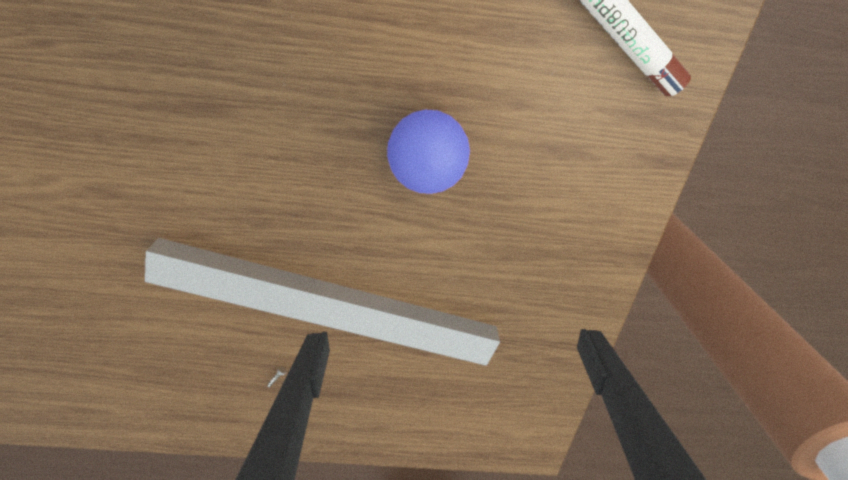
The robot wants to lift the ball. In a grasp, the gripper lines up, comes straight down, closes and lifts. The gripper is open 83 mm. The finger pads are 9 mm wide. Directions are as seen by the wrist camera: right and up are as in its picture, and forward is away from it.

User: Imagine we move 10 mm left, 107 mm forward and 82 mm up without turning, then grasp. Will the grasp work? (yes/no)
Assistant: yes

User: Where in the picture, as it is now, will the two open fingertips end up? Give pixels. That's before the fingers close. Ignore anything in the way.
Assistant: (351, 155) and (497, 154)

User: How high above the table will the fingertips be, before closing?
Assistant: 27 mm
